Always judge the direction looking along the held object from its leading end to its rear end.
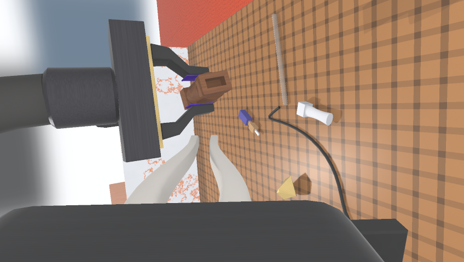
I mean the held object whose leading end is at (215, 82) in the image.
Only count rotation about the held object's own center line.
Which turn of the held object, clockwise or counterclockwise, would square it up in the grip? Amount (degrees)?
8.0° clockwise

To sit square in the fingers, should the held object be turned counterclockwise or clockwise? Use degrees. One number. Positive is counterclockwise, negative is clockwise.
-8.0
